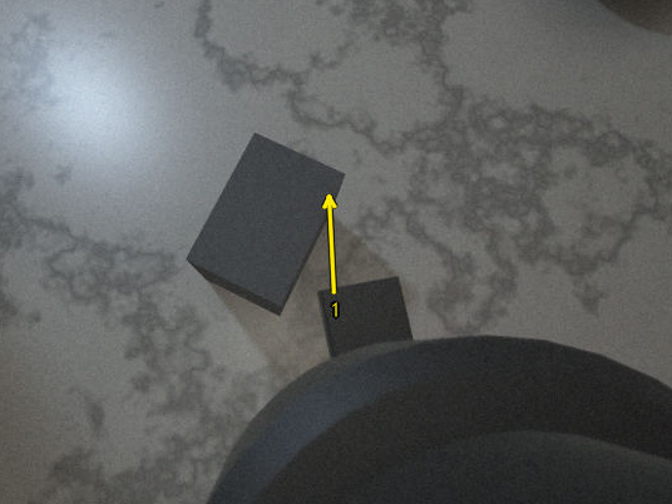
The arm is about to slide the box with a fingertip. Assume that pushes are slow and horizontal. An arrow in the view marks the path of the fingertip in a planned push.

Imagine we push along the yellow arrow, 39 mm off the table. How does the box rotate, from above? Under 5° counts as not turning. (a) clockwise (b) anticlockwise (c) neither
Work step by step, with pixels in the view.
The push goes from (333, 292) to (329, 196).
In the view, it goes mostly up.
The center of mass is at (268, 232).
The push's line passes right of the center of mass.
Pushing up, right of the center of mass, turns it counterclockwise.
Answer: b
